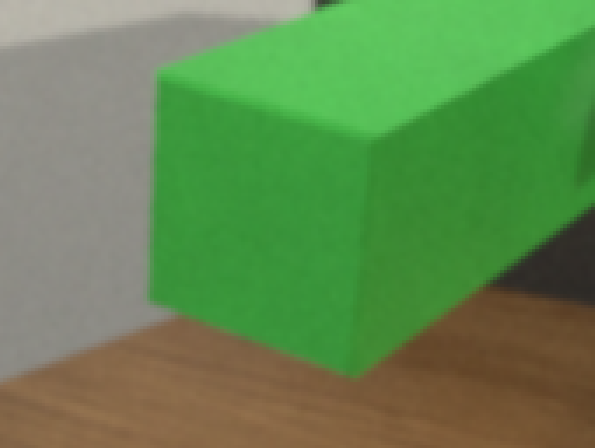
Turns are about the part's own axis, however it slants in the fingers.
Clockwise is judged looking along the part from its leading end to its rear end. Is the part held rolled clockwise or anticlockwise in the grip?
clockwise
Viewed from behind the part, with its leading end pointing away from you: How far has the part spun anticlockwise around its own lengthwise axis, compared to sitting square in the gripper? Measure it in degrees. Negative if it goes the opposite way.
10.1
